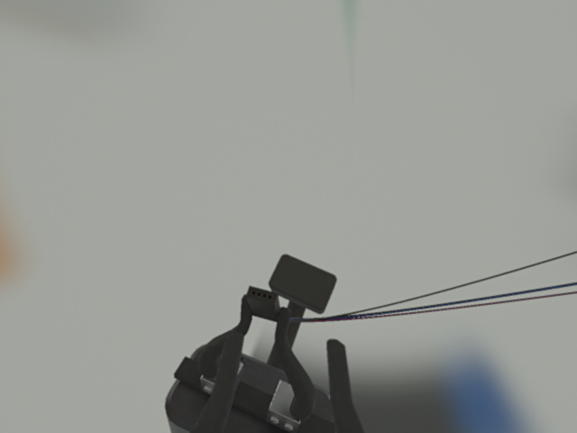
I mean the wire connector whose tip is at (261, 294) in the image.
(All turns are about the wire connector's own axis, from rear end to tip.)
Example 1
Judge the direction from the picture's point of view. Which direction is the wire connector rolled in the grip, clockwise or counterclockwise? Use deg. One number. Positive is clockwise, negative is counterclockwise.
-7
